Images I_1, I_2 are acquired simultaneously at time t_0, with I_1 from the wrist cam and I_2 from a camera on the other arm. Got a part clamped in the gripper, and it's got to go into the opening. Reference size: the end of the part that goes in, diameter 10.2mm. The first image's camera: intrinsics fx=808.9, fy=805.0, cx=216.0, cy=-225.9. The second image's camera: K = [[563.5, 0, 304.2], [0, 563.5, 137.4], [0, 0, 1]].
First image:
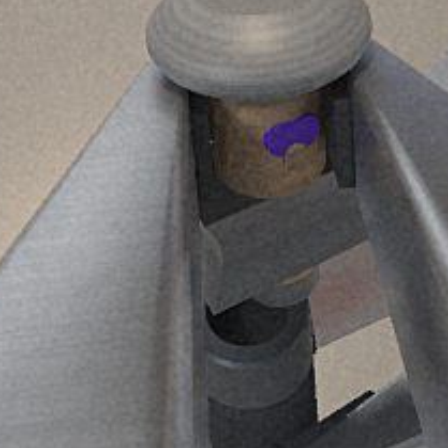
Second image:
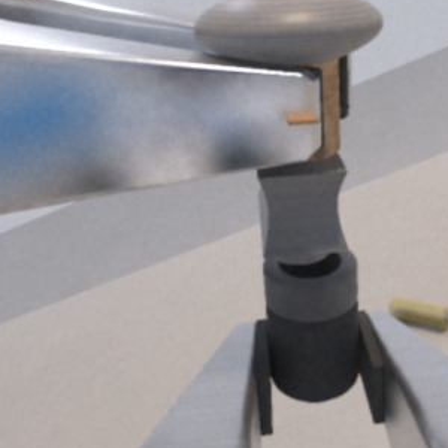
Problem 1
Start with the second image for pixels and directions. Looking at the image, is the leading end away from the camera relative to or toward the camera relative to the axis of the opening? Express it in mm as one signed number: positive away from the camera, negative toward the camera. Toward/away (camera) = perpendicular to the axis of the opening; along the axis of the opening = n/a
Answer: -4.2

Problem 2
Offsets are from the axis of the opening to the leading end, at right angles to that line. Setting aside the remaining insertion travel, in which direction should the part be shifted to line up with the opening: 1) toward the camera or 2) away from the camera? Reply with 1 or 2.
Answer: 2
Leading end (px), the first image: (279, 274)
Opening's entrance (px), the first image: (247, 308)
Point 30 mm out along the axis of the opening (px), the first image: (228, 101)
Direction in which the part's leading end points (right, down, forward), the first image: [0.09, 0.97, 0.21]
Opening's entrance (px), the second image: (309, 261)
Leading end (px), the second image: (300, 249)
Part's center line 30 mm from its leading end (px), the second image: (290, 62)
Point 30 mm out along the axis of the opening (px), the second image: (301, 88)
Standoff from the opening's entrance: 4.8 mm
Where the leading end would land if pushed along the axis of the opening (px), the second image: (301, 275)
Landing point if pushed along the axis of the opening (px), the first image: (282, 305)
